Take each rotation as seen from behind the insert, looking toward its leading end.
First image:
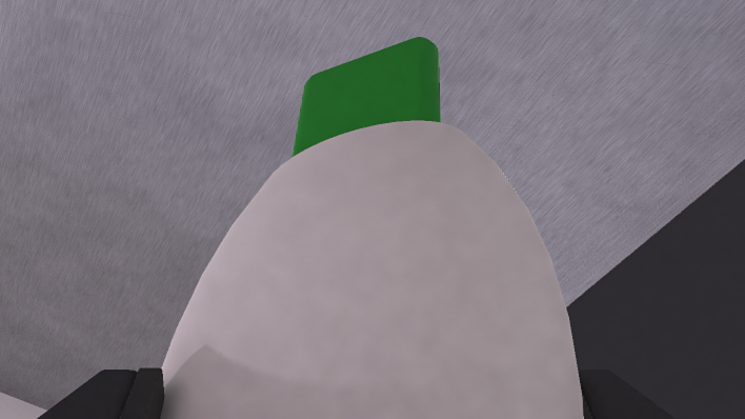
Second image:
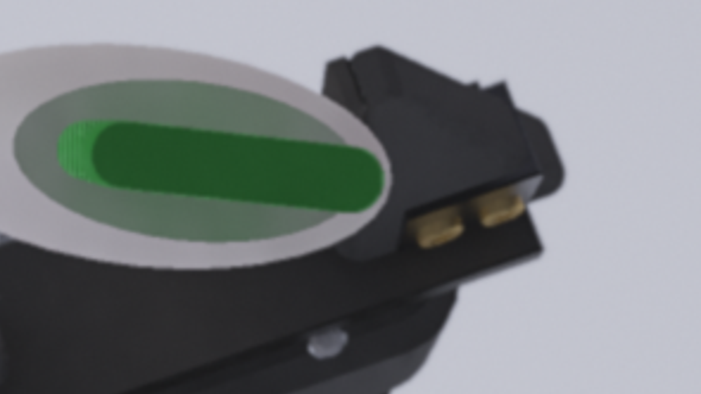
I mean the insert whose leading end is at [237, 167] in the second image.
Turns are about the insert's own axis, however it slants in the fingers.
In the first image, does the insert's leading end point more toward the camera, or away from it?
away

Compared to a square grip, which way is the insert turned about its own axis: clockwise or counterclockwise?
counterclockwise
